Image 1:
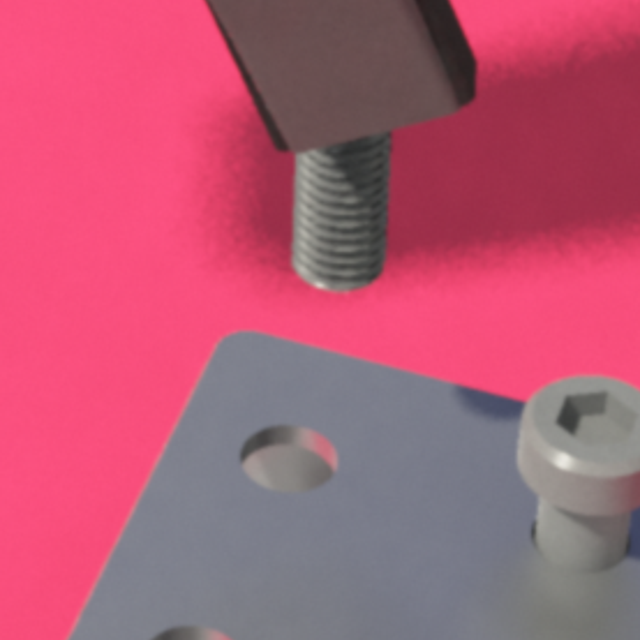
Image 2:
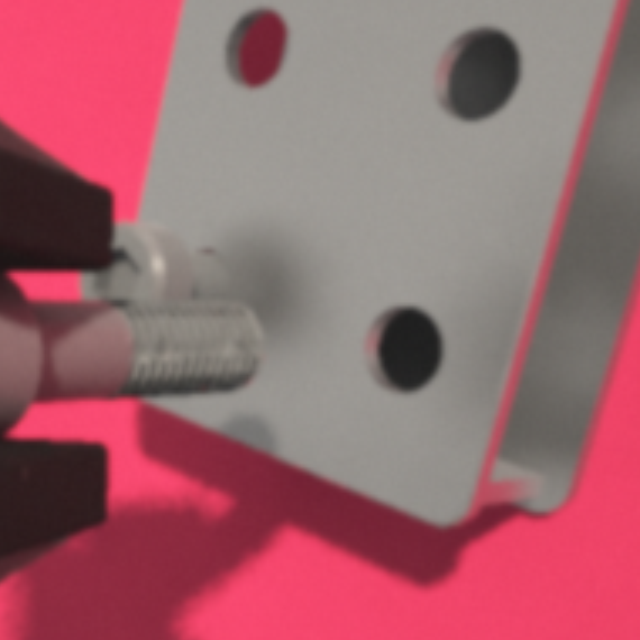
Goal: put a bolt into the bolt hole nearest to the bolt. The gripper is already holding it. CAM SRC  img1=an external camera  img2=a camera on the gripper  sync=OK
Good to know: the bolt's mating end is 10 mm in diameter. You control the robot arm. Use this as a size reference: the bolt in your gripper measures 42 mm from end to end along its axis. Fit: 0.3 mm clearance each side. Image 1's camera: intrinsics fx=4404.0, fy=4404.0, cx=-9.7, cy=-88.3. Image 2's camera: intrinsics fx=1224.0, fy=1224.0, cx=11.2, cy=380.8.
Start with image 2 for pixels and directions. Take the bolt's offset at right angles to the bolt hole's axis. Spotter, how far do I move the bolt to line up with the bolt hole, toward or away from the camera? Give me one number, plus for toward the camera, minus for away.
+3.7 mm
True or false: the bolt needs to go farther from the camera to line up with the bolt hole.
False
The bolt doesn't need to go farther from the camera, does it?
No, it doesn't.
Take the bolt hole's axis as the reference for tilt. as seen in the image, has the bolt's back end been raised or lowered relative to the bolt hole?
it's been lowered.
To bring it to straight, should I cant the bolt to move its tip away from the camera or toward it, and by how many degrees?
Tip toward the camera, 1.9°
